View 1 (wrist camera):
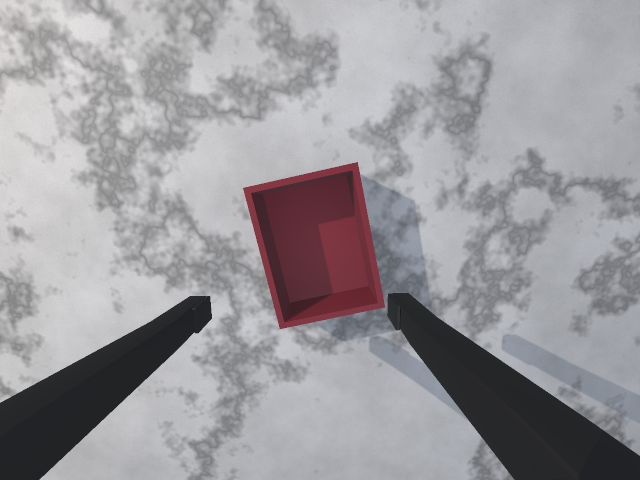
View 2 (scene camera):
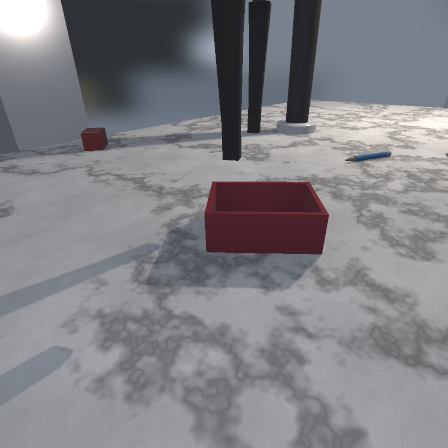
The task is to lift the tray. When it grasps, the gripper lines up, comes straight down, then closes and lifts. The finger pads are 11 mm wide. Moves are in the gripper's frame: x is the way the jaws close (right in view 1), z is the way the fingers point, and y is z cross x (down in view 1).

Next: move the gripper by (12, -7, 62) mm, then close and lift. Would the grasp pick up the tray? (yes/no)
yes
